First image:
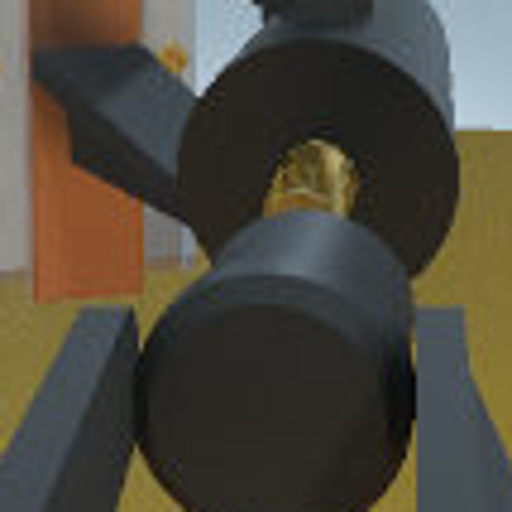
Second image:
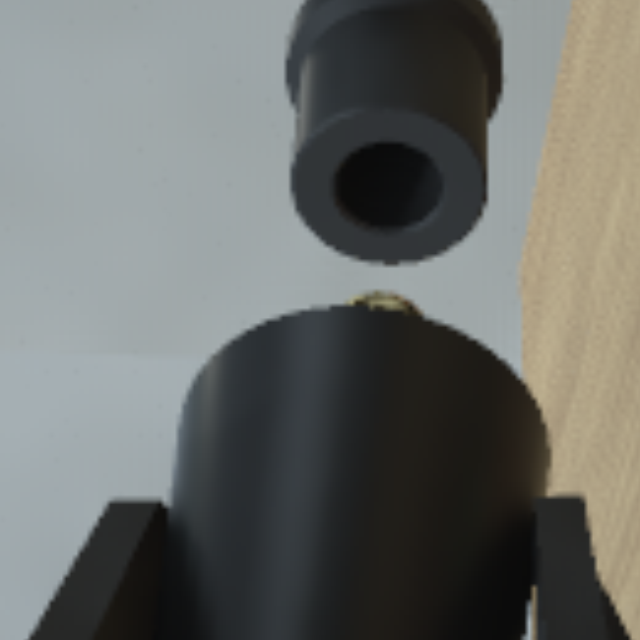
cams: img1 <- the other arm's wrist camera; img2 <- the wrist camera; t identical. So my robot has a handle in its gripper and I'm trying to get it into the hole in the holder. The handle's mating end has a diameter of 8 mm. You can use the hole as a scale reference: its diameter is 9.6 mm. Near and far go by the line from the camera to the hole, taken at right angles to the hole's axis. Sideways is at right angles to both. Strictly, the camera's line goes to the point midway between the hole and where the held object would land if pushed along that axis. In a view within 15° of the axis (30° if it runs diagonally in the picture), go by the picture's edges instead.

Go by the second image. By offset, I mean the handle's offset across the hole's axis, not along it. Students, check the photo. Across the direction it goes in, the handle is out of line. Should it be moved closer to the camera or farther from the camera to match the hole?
Farther
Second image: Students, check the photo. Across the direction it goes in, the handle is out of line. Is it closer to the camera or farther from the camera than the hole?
Closer
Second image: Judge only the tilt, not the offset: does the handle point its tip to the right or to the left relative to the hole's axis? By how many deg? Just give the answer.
3.1 degrees right
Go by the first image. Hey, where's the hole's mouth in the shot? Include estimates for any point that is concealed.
[308, 313]
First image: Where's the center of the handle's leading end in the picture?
[300, 230]
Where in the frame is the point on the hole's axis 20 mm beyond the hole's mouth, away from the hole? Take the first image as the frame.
[335, 244]
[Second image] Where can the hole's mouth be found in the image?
[389, 188]
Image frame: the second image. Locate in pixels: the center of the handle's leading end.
[381, 327]
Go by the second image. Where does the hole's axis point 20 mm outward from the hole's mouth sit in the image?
[382, 329]
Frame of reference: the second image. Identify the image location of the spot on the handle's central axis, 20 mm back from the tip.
[359, 494]
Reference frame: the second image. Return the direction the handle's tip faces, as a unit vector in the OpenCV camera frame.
[0.05, -0.66, 0.75]
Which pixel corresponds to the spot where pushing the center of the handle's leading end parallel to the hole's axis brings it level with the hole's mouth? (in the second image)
[389, 153]
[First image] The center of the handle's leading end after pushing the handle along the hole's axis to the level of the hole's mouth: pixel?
[262, 313]
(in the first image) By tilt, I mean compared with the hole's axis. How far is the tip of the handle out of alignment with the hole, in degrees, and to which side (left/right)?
1.9 degrees, right
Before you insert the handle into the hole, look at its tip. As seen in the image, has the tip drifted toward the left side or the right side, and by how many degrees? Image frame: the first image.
The right side, 1.9 degrees
